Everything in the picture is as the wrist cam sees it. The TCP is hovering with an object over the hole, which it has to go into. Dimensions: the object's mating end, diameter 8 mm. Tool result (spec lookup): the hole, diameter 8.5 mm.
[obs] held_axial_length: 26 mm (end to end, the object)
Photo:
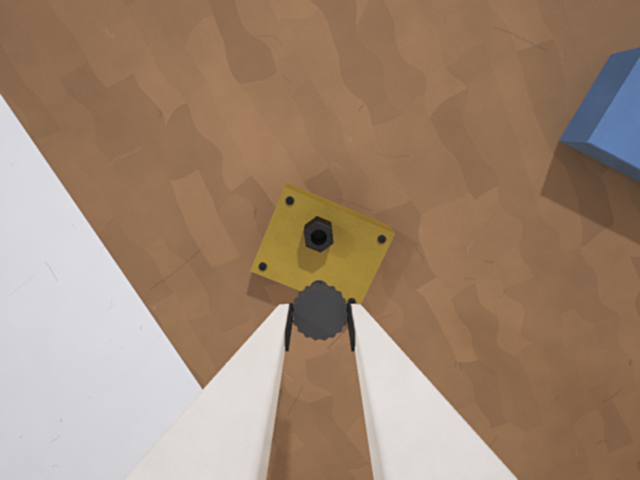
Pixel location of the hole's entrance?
(318, 237)
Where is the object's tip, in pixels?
(319, 289)
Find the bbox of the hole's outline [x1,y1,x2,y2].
[310, 229, 327, 245]
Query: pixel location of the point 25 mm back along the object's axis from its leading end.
(320, 314)
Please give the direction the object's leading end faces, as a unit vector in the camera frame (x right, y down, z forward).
[-0.02, -0.23, 0.97]
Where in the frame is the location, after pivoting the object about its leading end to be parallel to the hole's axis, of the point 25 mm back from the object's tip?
(318, 316)
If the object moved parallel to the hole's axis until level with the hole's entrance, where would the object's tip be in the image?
(319, 251)
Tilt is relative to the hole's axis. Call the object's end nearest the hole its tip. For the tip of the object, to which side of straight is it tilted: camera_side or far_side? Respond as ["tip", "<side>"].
["tip", "far_side"]
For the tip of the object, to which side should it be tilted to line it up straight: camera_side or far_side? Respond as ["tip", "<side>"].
["tip", "camera_side"]
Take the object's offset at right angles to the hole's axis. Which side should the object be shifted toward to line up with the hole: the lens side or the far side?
the lens side
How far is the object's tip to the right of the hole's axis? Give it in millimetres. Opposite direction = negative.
+0.3
